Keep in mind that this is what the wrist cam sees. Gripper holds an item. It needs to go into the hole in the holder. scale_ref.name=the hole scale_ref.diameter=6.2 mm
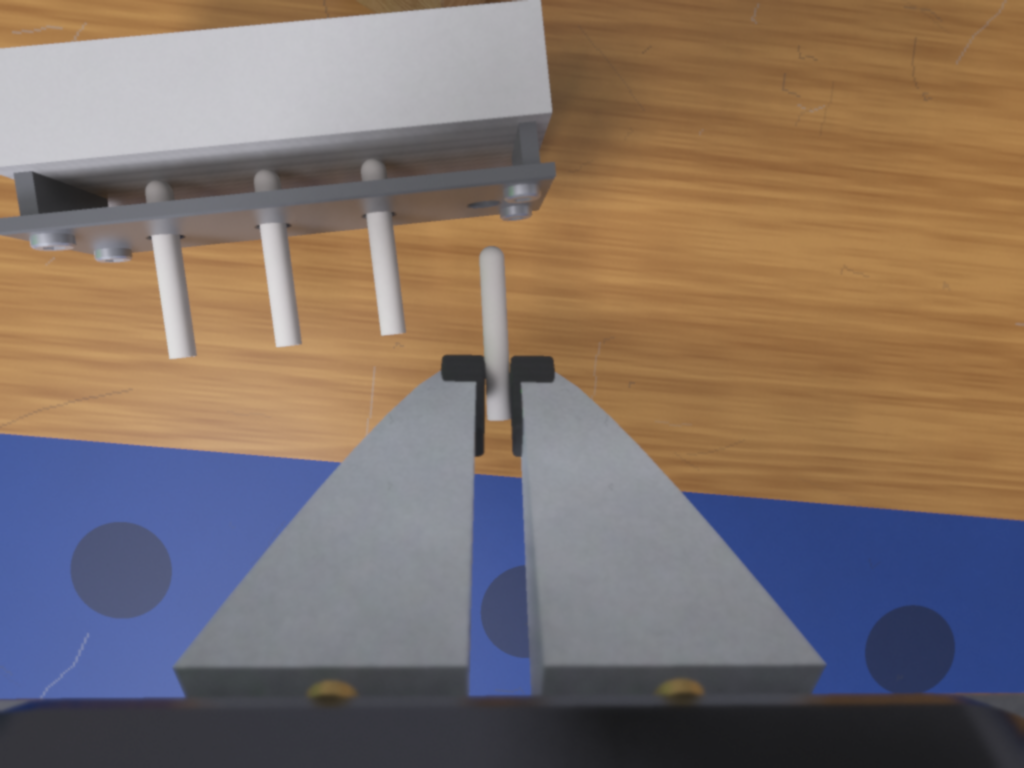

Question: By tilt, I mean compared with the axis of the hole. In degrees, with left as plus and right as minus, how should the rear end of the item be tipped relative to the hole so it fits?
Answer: -4°
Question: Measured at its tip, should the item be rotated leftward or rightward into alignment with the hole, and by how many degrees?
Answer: Leftward, 4°
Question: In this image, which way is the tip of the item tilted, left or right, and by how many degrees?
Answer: Right, 4 degrees
